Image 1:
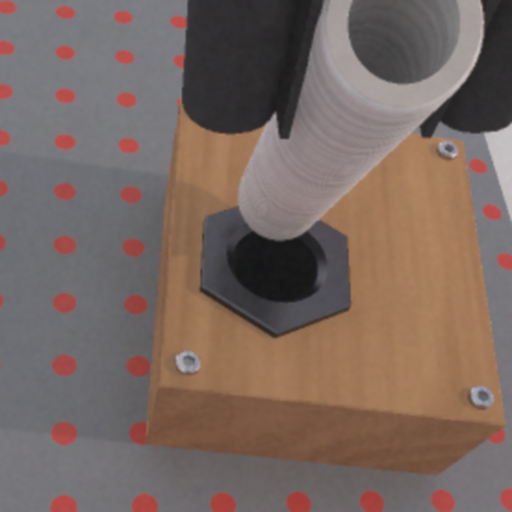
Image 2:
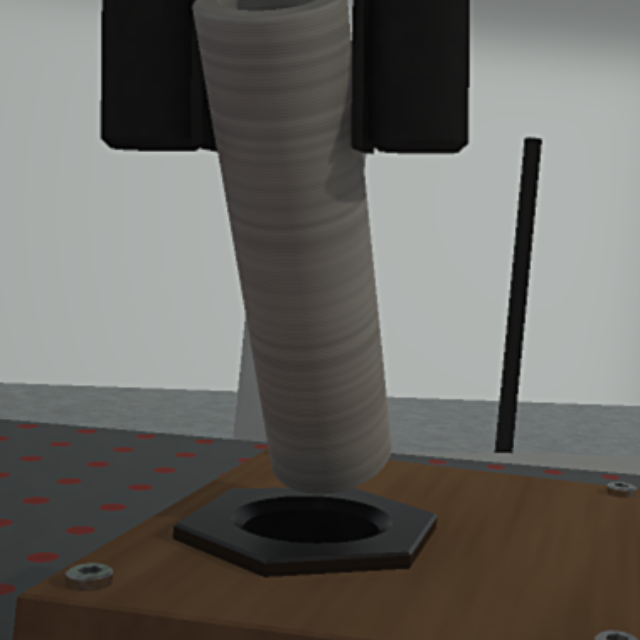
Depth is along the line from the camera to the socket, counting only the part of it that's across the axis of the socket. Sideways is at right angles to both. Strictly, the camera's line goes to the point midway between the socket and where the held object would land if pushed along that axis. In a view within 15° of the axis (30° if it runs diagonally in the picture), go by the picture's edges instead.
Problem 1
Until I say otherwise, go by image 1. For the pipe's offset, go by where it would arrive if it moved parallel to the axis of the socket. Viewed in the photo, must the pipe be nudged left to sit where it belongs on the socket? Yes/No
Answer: No

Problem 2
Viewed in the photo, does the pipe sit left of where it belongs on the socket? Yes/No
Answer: Yes

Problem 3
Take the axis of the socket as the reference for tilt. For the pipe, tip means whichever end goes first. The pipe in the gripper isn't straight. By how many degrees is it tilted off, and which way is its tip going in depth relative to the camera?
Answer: 29°, tip away from the camera

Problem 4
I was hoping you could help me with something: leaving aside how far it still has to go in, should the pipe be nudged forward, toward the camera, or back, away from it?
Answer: forward

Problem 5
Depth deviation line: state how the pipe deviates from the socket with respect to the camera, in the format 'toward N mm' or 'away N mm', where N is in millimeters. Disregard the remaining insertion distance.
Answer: away 10.3 mm
